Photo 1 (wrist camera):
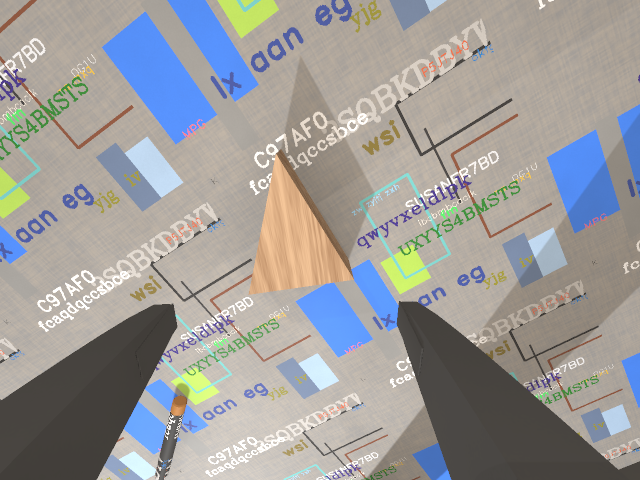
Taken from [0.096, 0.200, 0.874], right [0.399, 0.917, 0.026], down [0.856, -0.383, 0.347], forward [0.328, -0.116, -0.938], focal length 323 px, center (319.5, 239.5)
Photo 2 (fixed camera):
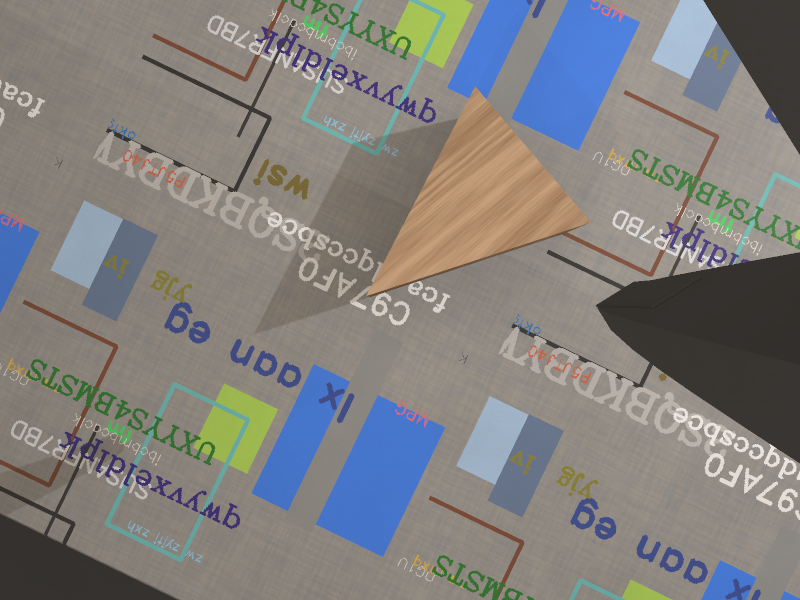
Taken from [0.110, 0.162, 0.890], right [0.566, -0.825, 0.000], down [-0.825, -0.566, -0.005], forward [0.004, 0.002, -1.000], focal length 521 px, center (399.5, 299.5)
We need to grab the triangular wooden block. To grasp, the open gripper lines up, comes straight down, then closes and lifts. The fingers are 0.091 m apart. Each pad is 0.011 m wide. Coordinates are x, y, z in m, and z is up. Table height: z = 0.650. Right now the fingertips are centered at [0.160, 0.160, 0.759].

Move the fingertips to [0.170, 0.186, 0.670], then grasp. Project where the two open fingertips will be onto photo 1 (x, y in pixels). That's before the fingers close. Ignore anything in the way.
[269, 237] and [404, 236]

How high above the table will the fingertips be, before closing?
0.020 m

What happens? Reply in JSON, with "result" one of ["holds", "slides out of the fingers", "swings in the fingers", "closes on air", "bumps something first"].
{"result": "bumps something first"}

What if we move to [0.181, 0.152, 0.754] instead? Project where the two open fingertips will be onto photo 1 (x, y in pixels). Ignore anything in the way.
[189, 351] and [391, 348]
